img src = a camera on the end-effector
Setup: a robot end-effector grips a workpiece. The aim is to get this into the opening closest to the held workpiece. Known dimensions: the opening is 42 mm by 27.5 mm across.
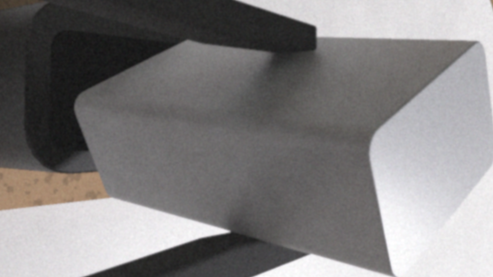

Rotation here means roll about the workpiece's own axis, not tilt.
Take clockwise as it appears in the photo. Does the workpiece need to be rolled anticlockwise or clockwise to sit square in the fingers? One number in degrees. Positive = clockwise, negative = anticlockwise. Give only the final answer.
27
